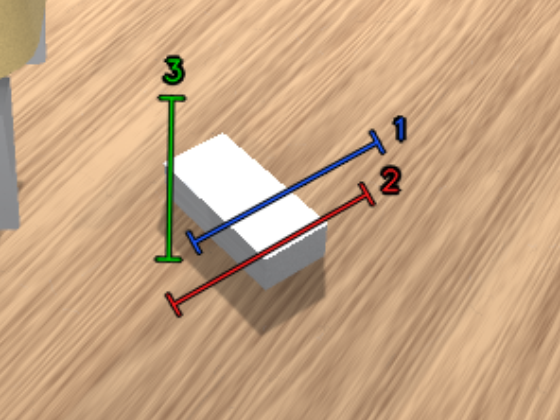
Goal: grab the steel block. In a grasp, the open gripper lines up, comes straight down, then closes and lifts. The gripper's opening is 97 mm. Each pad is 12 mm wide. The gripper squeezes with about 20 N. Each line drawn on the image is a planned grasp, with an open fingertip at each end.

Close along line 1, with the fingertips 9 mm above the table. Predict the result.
It's held firmly, and lifts cleanly.
